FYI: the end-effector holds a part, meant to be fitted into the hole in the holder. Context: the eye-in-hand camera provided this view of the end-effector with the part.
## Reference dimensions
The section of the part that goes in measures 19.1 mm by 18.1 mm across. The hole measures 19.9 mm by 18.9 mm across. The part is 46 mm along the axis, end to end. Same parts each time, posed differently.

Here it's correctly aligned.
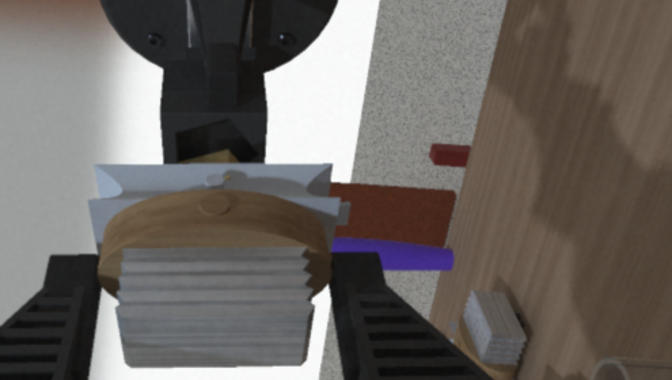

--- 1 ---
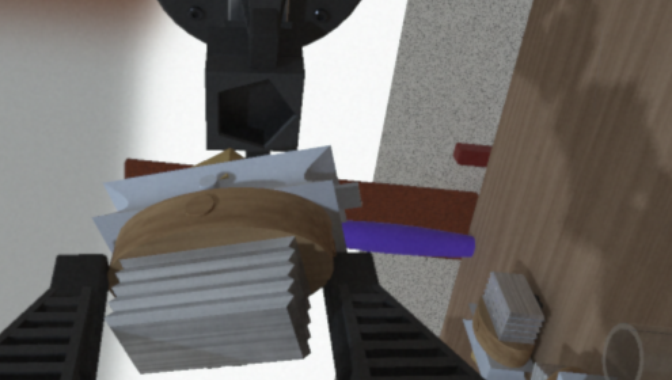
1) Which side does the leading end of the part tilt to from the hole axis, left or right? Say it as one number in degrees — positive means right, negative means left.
4
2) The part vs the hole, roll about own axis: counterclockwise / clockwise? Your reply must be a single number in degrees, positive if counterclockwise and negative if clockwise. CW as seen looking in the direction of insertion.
16
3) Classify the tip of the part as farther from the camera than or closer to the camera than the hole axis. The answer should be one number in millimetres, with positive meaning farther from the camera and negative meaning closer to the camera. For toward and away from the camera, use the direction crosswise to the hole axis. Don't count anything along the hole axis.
-0.3
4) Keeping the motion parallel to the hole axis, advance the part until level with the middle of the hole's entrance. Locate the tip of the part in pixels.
[230, 113]

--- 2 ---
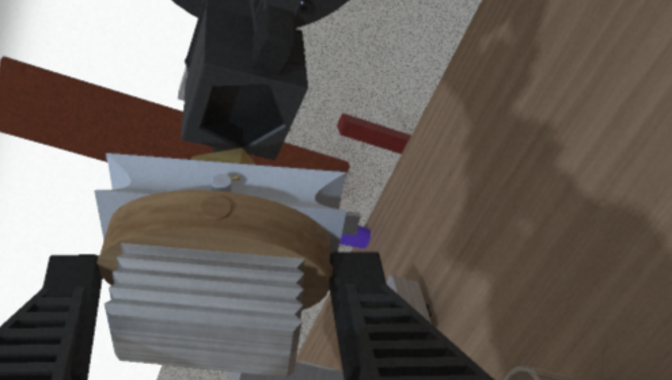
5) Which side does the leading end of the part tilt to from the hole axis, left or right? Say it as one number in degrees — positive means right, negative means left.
6
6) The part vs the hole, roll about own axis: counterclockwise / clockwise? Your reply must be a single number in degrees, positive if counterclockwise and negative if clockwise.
15
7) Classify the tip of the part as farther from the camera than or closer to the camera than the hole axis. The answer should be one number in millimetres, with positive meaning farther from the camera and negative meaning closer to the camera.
3.7
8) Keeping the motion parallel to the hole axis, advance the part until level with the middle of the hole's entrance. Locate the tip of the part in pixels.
[228, 128]

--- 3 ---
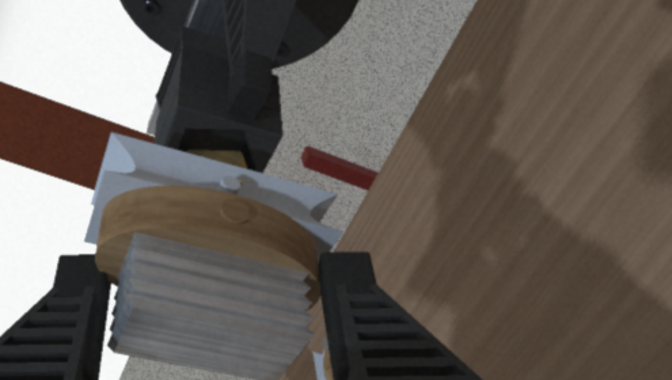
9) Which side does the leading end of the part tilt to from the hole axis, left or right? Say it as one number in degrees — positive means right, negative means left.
0
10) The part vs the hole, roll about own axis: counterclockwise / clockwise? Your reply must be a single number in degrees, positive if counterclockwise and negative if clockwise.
0
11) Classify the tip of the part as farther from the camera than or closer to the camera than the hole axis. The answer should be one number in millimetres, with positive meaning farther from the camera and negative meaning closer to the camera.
-0.1
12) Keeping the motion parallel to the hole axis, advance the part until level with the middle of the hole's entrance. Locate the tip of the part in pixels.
[214, 159]

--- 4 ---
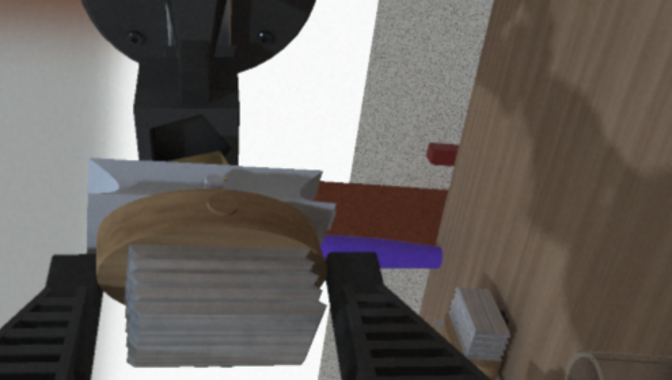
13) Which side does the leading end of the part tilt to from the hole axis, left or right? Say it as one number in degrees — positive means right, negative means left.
-7
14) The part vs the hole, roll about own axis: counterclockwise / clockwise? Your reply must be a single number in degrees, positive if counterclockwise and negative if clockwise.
-9
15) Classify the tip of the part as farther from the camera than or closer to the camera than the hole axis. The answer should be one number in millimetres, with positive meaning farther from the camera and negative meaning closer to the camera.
-0.8
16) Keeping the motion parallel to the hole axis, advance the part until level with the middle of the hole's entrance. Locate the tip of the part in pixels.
[200, 148]
